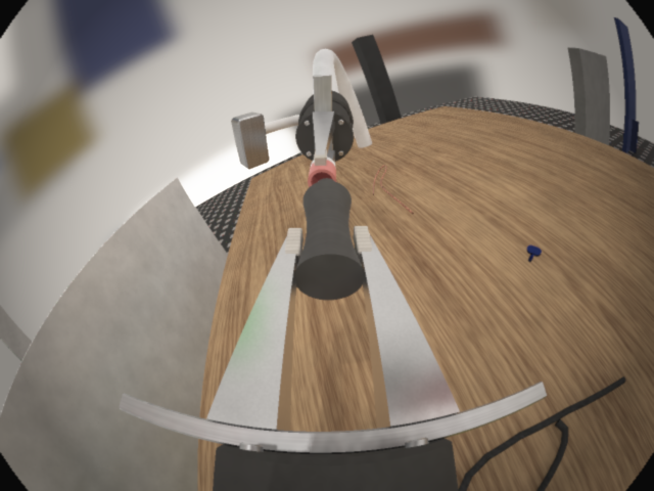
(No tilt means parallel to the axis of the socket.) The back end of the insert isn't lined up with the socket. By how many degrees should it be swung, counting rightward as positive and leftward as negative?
-2°
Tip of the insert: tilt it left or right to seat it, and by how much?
Right by 2°
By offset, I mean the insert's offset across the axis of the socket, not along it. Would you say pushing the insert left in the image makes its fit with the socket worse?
No
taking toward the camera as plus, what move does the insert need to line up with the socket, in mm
-1.6 mm
